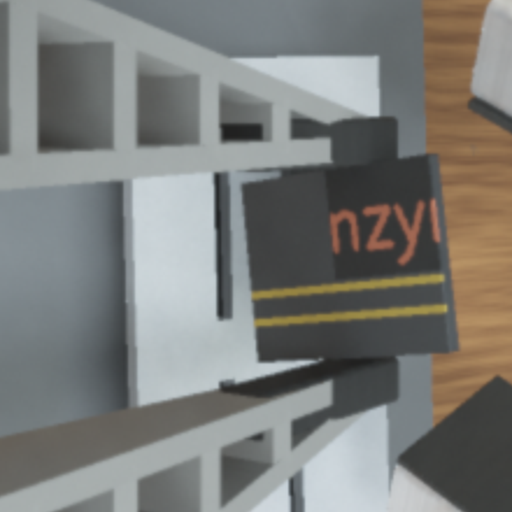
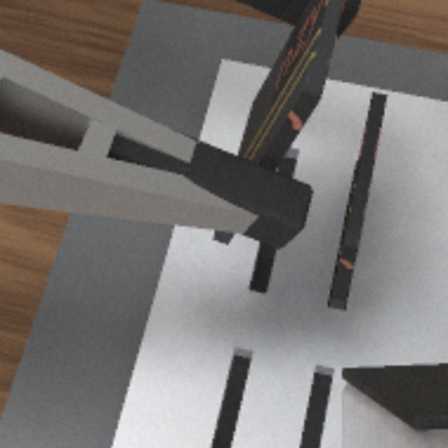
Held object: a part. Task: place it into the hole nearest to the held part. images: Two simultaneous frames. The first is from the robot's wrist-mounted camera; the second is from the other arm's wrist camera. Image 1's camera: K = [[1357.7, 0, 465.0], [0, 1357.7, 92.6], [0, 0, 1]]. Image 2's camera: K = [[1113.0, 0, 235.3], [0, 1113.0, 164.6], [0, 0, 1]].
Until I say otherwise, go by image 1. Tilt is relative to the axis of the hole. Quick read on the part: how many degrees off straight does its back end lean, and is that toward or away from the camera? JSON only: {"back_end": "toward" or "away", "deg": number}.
{"back_end": "away", "deg": 14}
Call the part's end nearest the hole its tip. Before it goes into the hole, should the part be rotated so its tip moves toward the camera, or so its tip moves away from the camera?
It should be rotated so its tip moves away from the camera.
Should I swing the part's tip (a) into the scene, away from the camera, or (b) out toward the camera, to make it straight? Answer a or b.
a
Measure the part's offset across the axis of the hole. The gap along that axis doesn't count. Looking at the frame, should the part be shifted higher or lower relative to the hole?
Higher
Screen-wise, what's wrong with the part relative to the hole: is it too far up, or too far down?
It's too far down on the screen.
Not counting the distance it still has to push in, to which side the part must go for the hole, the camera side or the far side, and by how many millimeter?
To the far side, 3.9 mm.
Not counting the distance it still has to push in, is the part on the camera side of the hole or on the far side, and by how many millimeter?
On the camera side, 3.9 mm.
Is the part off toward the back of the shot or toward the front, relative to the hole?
Toward the front
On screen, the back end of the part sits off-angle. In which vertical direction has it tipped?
Up
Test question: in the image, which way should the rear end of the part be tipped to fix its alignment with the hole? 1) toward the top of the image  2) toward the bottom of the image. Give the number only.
2
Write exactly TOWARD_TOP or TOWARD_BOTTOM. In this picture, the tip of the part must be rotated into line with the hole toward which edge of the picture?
TOWARD_TOP
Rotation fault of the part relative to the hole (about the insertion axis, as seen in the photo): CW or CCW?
CW
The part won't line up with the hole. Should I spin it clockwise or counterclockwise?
Spin it 2° counterclockwise.
